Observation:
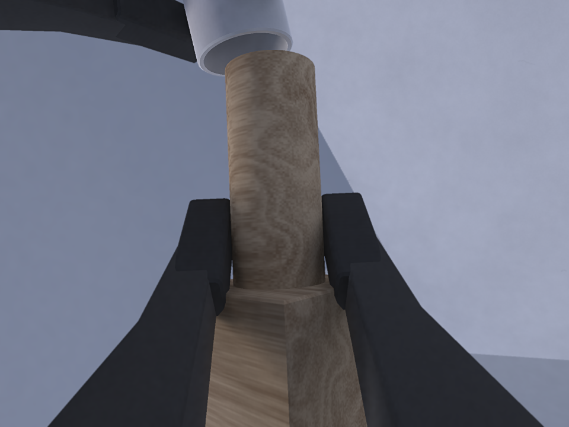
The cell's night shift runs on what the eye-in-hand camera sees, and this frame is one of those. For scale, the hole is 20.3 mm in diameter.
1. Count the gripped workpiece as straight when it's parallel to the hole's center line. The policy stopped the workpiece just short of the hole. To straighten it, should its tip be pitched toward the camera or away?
Its tip should be pitched toward the camera.
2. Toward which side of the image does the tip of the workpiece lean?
Right
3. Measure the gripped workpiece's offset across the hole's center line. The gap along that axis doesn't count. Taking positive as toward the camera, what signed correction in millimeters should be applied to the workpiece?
-5.5 mm
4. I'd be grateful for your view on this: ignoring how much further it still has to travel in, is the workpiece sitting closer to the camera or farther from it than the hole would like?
closer
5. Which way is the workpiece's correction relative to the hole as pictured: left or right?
Left
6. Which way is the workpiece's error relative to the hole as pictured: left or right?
Right
